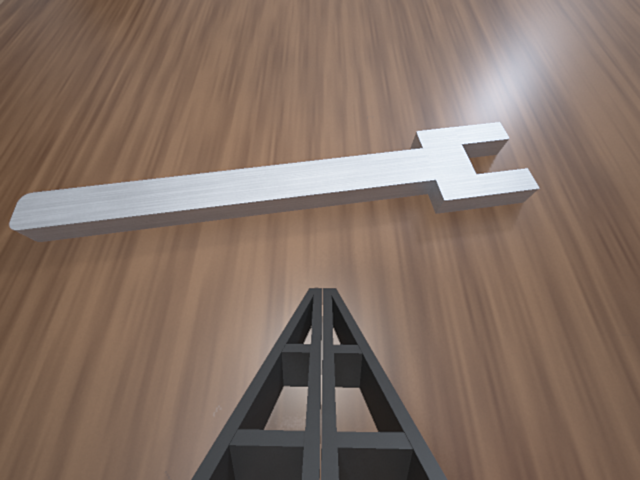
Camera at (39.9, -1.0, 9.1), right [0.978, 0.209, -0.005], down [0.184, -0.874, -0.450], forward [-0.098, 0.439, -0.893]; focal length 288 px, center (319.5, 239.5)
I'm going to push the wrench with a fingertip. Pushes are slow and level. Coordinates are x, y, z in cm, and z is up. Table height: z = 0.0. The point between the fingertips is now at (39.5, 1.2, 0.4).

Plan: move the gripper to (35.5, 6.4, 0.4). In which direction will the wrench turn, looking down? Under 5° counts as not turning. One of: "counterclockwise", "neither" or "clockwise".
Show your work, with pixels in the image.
The push goes from (322, 301) to (252, 156).
In the image, it goes mostly up.
The center of mass is at (303, 185).
The push's line passes left of the center of mass.
Pushing up, left of the center of mass, turns it clockwise.
Answer: clockwise

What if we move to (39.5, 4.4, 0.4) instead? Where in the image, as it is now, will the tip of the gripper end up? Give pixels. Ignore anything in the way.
(340, 216)
